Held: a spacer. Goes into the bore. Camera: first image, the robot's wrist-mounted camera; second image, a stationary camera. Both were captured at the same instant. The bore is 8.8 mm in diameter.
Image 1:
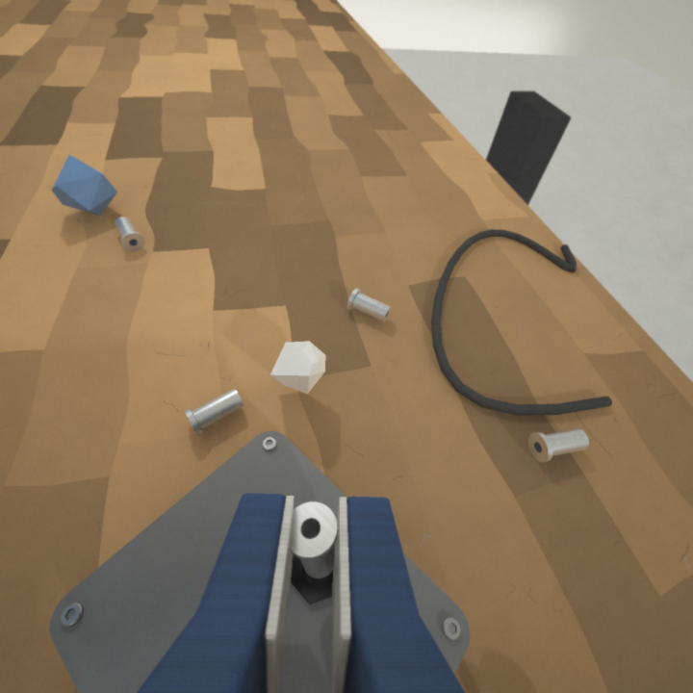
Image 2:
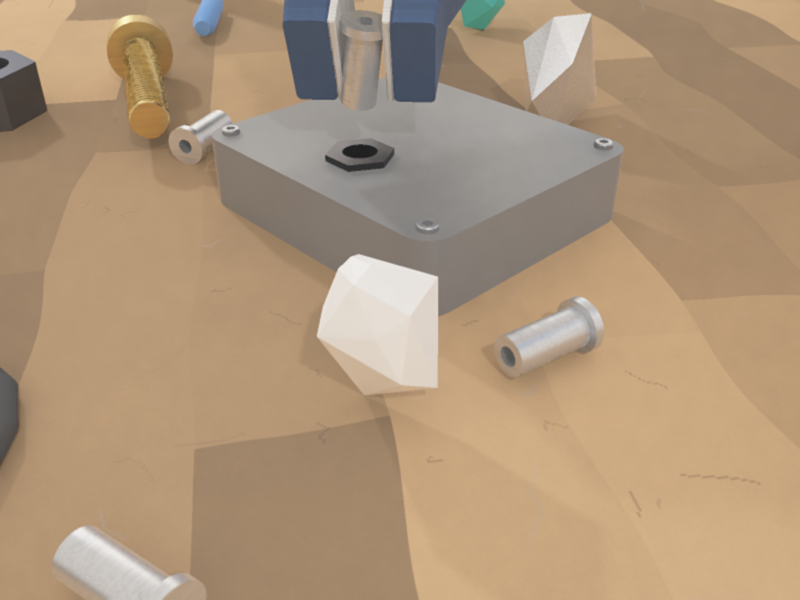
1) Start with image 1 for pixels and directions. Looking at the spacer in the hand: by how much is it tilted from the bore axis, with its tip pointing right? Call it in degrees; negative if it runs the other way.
7.2

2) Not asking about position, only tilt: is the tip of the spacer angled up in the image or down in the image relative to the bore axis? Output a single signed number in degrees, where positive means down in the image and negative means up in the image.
7.6

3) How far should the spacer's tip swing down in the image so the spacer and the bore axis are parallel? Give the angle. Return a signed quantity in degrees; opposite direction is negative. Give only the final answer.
-7.6
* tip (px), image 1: [319, 559]
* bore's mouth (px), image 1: [318, 566]
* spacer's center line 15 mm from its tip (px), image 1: [312, 536]
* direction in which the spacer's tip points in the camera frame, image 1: [0.04, 0.73, 0.68]
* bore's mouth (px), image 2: [359, 151]
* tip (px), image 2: [358, 101]
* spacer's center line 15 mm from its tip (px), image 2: [363, 40]
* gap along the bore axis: 12.3 mm
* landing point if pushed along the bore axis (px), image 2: [359, 150]
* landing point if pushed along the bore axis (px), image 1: [318, 567]

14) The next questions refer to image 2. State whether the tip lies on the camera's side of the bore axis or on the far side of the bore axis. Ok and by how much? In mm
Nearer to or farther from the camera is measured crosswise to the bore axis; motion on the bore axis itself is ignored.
far side, 0.2 mm

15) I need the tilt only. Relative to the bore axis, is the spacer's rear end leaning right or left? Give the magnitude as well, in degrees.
right, 6.2°
